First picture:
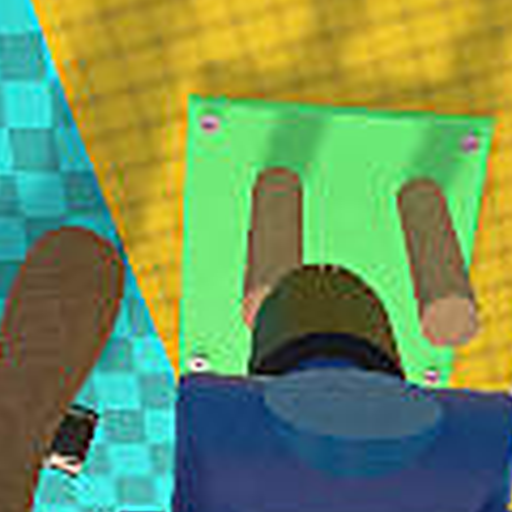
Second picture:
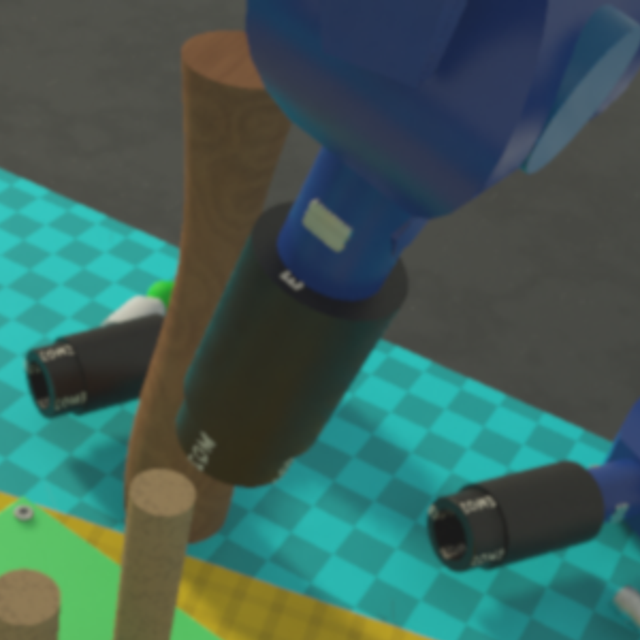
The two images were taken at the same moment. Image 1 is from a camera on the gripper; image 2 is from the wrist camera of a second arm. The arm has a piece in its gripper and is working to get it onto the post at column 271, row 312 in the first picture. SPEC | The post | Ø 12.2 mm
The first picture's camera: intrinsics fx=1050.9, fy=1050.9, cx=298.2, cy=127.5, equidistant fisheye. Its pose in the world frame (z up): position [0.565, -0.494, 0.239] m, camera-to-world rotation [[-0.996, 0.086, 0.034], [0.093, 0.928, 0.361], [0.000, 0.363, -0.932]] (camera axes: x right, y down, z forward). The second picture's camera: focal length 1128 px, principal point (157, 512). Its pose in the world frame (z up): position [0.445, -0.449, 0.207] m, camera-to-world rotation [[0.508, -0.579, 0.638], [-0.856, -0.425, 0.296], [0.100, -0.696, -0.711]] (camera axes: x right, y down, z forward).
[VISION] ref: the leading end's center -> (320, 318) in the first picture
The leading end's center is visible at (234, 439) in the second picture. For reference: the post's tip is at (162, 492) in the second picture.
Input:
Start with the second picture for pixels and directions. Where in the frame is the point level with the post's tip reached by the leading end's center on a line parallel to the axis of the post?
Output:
(209, 563)

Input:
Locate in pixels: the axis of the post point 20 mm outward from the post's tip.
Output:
(174, 409)

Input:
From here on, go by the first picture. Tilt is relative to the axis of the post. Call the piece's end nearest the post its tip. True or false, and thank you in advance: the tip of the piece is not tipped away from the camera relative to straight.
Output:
False

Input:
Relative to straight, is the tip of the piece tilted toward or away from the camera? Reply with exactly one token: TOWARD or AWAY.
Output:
AWAY

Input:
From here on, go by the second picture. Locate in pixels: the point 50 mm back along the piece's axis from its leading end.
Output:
(371, 183)

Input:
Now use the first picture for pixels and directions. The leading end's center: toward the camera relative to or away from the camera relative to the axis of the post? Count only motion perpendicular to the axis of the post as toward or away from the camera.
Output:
toward

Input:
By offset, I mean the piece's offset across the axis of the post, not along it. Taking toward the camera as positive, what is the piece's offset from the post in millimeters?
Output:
16 mm

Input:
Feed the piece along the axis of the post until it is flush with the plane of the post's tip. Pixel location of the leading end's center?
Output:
(317, 237)

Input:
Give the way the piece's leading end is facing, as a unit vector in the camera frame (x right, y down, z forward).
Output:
[0.00, -0.14, 0.99]

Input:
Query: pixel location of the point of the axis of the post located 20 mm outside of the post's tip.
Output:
(269, 369)

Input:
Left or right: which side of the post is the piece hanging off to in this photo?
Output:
right

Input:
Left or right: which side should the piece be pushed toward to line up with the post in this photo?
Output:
left

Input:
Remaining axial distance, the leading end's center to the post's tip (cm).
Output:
2.9 cm

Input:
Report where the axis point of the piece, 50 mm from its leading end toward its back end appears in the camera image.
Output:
(330, 450)
